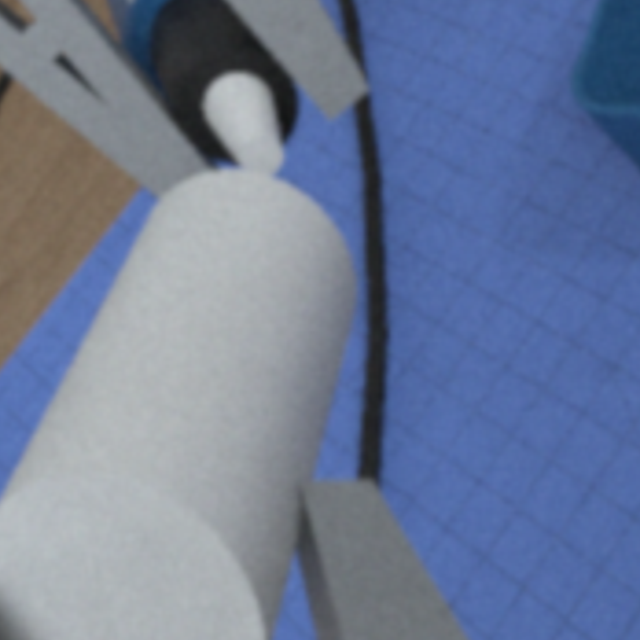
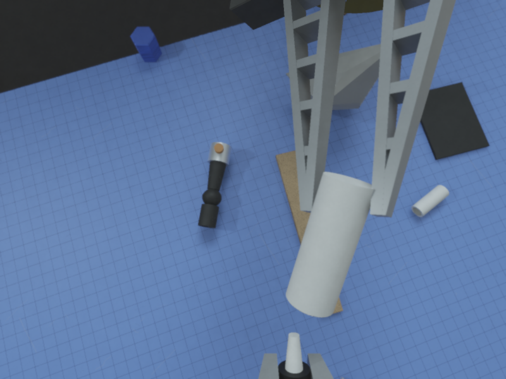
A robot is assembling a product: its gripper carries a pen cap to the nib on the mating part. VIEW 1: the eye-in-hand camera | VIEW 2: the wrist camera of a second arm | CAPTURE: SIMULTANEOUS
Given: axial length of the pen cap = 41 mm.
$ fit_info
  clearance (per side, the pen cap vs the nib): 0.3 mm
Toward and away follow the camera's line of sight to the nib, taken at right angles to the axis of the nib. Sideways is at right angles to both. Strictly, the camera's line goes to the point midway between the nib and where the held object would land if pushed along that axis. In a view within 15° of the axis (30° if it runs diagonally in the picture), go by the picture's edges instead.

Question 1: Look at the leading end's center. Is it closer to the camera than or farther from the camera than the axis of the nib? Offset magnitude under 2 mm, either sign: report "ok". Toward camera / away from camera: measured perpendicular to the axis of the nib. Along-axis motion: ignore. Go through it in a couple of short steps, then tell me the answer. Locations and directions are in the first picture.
The first picture: leading end at (246, 273), nib at (261, 156)
The second picture: leading end at (309, 301), nib at (293, 334)
Let g be the gap along the axis, d the offset away from the first picture's camera, and s the offset to the right in the first picture
s ≈ -4.2 mm
In the first picture it looks 6.9 mm out along the axis: 0.41 g + 0.91 d + 0.03 s = 6.9
In the second picture it looks 9.8 mm out along the axis: 0.9 g + 0.42 d + 0.09 s = 9.8
Solving: g = 9.8 mm, d = 3.3 mm
Final answer: farther
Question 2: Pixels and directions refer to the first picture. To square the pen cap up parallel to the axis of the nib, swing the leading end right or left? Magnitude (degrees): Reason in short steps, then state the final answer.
Leading end at (246, 273)
30 mm back along its center line: (157, 503)
If it were straight, that would be at (337, 519)
The difference has a component of 161.8 px left
At about 17.64 px/mm, that's 161.8 / 17.64 = 9.2 mm
Its rear end leans asin(9.2 / 30) = 18° that way, so its leading end points right
Final answer: 18° left
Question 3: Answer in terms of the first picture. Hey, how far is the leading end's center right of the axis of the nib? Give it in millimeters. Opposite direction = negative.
-4.2
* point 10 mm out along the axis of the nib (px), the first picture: (285, 212)
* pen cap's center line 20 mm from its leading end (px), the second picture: (328, 244)
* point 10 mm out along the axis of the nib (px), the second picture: (293, 303)
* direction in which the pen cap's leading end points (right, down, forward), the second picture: [-0.25, 0.94, 0.23]
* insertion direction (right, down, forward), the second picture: [0.00, 1.00, 0.02]
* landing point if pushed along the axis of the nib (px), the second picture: (309, 332)
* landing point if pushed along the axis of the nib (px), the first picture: (225, 215)
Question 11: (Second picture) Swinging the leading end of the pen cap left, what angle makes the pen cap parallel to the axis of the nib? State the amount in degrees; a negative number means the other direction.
-16
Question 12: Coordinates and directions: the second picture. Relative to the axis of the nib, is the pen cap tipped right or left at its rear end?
right
